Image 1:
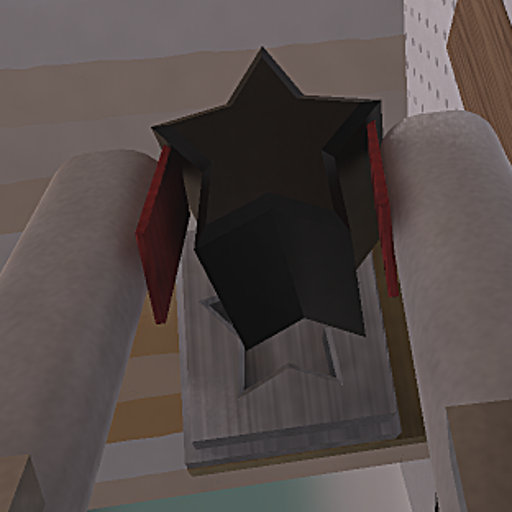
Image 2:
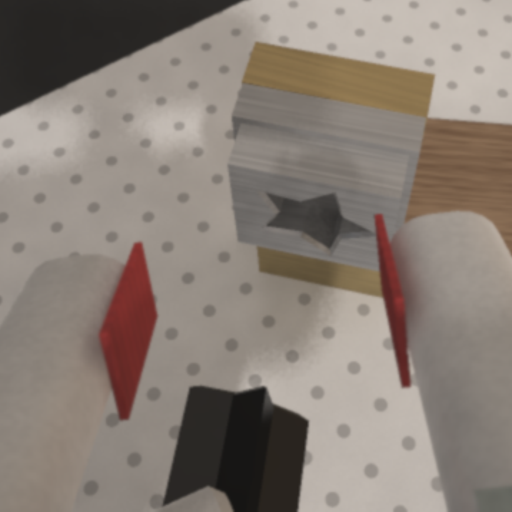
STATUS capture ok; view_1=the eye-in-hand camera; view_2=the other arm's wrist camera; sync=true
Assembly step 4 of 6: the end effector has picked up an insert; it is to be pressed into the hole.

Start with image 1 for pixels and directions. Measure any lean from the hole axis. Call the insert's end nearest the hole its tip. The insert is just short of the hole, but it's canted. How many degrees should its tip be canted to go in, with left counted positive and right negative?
+8°
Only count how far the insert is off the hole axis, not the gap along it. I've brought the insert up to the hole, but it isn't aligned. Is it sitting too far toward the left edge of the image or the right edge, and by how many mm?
The right edge, 1.8 mm
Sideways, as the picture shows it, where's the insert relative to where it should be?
Too far right
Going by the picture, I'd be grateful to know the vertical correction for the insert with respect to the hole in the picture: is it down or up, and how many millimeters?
Up, 3.8 mm
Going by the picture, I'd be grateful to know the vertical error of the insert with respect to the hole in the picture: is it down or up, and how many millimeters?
Down, 3.8 mm
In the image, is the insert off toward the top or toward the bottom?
Bottom
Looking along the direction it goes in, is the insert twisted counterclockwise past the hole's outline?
No.
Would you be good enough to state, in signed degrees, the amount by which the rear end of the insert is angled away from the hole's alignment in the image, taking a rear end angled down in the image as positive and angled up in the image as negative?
-5°
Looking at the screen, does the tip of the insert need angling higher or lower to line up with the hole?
Higher
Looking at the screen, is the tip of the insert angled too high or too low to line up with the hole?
Too low
